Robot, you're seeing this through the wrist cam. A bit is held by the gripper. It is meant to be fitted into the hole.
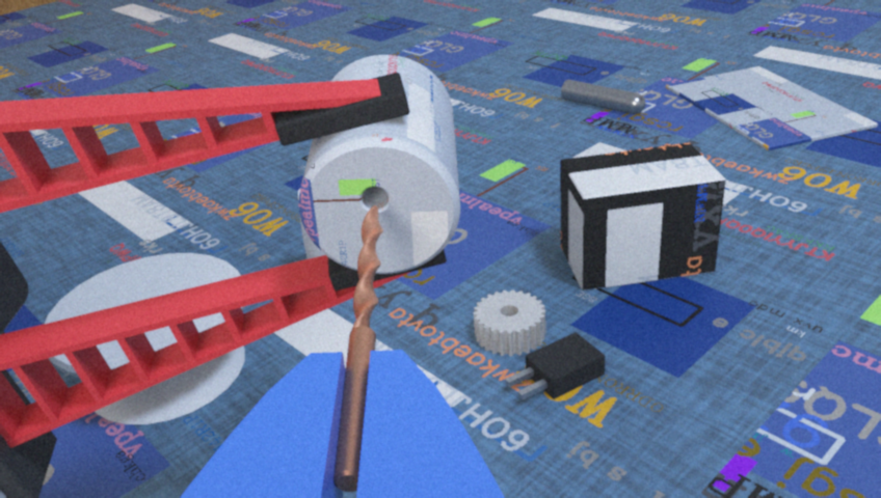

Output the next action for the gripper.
It's lined up and straight, so push it straight in.
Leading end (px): (373, 214)
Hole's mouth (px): (375, 199)
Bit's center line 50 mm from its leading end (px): (358, 387)
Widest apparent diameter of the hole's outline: 27 px
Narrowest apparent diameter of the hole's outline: 23 px
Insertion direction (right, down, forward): [-0.02, -0.57, 0.82]
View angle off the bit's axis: 33 degrees
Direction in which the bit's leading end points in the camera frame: [-0.02, -0.57, 0.82]
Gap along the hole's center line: 5.9 mm
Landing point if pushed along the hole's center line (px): (375, 199)
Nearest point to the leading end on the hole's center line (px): (373, 214)
